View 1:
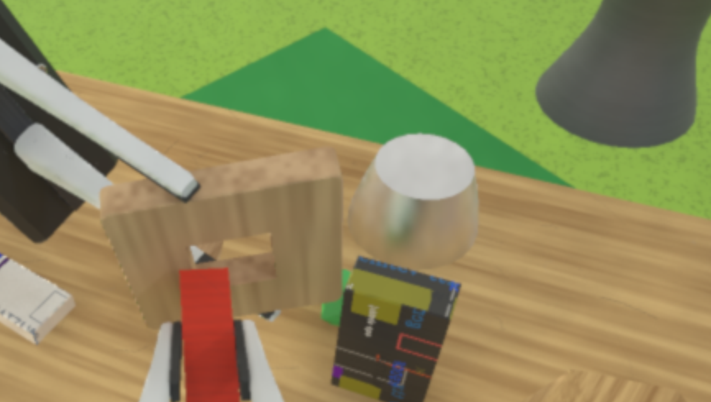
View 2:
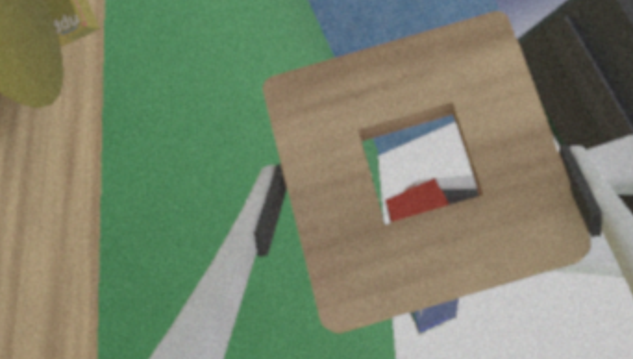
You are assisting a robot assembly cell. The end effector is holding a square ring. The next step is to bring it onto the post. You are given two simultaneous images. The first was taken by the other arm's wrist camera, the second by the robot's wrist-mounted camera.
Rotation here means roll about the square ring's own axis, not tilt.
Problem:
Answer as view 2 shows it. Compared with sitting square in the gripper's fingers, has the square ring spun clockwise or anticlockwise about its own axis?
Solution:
Anticlockwise

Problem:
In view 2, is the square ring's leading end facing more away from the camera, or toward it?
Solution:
Away

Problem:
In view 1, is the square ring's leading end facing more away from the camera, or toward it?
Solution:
Toward
